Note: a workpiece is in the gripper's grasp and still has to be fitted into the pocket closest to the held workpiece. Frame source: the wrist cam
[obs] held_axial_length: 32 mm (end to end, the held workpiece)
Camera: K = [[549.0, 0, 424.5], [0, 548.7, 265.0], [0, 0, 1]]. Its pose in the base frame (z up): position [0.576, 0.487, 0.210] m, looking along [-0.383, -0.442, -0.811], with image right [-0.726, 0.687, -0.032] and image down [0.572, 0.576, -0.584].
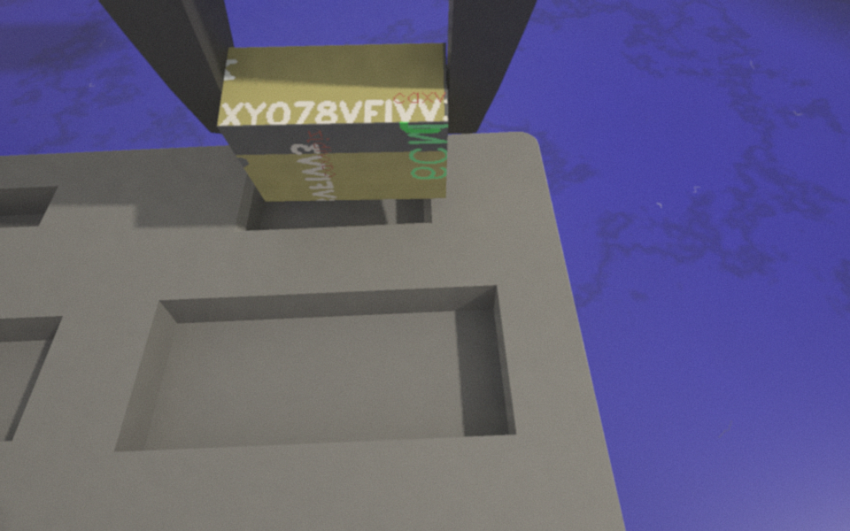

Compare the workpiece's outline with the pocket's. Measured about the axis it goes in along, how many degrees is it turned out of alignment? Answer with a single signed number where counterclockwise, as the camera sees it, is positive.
-2 degrees

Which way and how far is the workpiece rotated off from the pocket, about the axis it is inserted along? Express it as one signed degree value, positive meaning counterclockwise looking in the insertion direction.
-2°

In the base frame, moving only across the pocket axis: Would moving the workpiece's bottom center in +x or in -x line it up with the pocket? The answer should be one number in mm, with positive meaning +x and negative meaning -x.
5.4

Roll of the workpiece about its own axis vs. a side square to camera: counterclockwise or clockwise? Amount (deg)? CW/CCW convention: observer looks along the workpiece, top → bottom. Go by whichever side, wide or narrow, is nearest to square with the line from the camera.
Clockwise, 15 deg

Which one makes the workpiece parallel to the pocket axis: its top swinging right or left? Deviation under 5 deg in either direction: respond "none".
none

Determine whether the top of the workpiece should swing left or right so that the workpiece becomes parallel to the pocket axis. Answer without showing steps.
Right

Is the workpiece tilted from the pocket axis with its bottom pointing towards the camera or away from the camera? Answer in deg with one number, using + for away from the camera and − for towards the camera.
15

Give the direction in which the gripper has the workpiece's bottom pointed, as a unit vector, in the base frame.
[-0.18, -0.20, -0.96]

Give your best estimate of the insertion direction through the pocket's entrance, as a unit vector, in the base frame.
[0.00, 0.00, -1.00]

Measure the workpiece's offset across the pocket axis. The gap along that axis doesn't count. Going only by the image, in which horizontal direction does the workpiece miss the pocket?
Rightward

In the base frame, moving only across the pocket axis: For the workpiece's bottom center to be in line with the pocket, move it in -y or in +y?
-y

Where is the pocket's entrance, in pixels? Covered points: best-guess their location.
(336, 192)

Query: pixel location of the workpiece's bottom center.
(356, 166)

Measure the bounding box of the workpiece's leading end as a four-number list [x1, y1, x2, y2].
[265, 132, 445, 201]

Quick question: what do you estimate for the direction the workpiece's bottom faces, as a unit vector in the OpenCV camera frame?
[0.02, 0.34, 0.94]

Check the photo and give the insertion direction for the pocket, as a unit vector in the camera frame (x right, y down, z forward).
[0.03, 0.58, 0.81]

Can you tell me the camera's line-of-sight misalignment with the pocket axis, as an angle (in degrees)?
45 deg

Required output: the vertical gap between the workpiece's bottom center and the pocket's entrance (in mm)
8.4 mm

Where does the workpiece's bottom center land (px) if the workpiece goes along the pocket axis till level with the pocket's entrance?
(361, 189)
